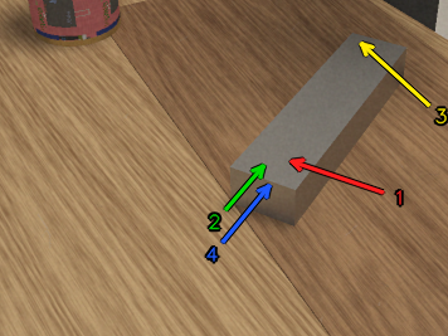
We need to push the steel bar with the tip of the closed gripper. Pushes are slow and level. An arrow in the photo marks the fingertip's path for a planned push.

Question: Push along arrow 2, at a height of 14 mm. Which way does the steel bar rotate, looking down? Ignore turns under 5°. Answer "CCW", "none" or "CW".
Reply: none
